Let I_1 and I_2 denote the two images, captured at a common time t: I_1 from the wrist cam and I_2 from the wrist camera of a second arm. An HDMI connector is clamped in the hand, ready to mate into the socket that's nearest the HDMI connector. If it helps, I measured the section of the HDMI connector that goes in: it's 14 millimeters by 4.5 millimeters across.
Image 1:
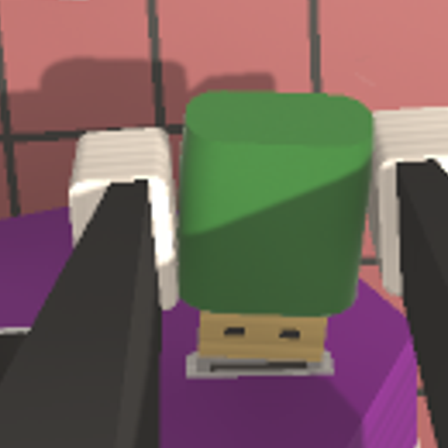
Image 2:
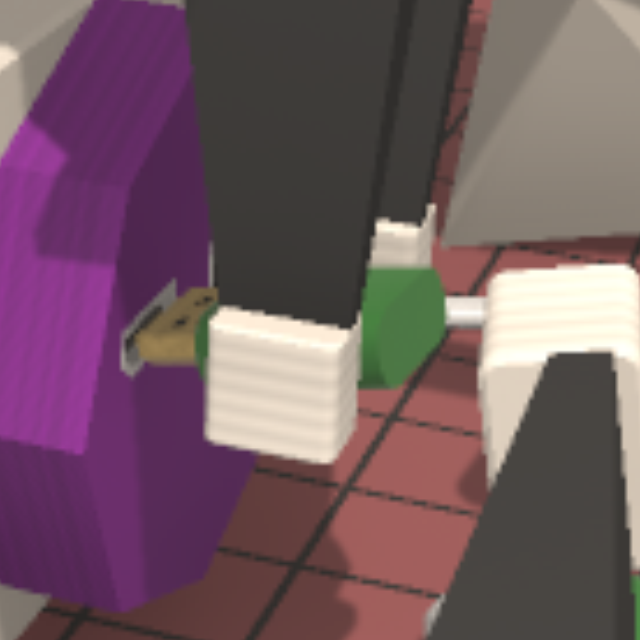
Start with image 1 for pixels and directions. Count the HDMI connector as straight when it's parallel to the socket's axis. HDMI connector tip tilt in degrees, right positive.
-5
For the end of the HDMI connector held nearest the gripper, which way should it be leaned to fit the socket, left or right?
left
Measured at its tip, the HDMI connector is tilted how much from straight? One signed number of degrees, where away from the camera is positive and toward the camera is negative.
+15°
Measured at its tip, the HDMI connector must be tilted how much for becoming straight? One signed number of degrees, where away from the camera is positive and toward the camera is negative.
-15°
